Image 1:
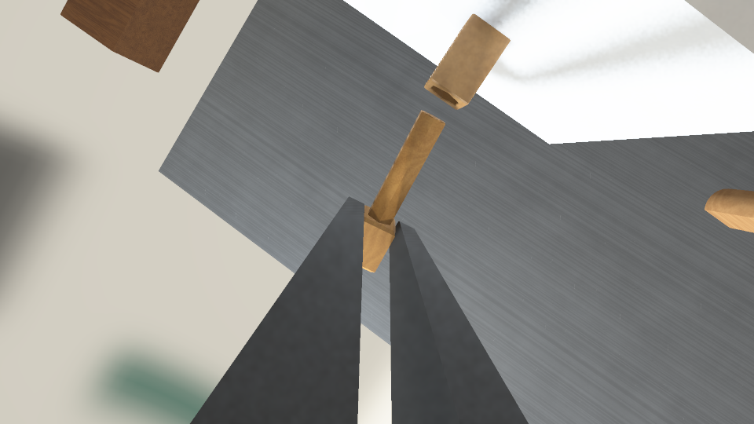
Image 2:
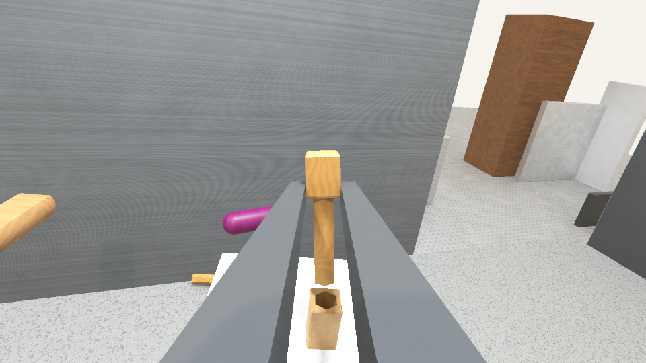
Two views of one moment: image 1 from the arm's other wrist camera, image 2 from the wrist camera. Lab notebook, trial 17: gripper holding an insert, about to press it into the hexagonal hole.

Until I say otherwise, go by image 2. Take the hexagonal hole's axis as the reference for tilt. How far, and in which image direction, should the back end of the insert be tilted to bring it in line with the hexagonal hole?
8.3° to the right
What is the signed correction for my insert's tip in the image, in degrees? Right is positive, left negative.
-8.3°
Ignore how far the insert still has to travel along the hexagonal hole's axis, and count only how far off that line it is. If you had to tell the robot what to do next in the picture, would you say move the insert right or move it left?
I'd say move it right.
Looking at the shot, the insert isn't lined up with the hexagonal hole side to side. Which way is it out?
Left
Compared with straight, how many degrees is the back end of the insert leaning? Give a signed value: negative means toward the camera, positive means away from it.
+11.3°
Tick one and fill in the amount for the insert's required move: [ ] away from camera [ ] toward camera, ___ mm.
Toward camera, 4 mm
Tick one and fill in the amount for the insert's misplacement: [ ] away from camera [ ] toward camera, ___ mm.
Away from camera, 4 mm
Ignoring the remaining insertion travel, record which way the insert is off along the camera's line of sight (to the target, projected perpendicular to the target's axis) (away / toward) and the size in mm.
Away, 4 mm
